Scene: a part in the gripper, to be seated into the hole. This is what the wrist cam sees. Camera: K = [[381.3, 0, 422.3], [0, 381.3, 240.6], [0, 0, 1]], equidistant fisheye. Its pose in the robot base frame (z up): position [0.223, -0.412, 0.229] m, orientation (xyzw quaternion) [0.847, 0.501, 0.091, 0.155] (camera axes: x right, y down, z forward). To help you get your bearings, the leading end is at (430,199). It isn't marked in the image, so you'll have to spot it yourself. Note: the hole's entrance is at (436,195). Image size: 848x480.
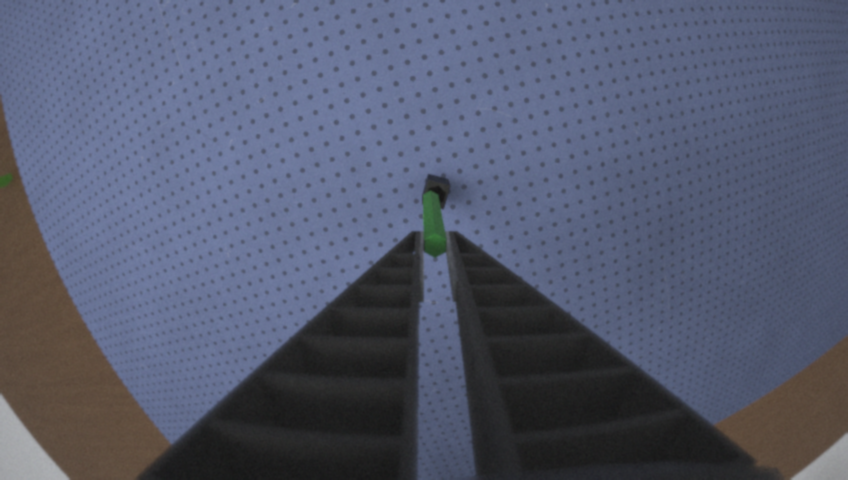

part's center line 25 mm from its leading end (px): (431,210)
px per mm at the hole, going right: 1.8
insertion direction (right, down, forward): [0.00, -0.35, 0.94]
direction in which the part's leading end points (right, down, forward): [0.00, -0.34, 0.94]
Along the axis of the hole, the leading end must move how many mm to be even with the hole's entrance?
Can't tell exactly when looking along the axis: about 0 to 19 mm. A look from the side would help.
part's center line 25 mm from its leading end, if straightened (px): (431,211)
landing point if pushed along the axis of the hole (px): (430,198)
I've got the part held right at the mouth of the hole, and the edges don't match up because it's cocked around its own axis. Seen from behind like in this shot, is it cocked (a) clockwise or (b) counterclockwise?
b
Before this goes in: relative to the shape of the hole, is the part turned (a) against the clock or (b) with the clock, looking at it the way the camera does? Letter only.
a
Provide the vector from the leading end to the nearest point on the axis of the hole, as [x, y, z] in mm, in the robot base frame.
[-0.1, 3.8, 0.0]
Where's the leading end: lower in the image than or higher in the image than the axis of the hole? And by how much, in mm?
1.9 mm lower
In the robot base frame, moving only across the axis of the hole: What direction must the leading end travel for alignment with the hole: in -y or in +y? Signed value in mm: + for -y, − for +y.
-3.8
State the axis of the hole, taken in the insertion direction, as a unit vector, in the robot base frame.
[0.00, 0.00, -1.00]
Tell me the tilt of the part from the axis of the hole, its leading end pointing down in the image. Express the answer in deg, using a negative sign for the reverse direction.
1
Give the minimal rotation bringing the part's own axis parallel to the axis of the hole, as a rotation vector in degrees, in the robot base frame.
[1, 1, 0]
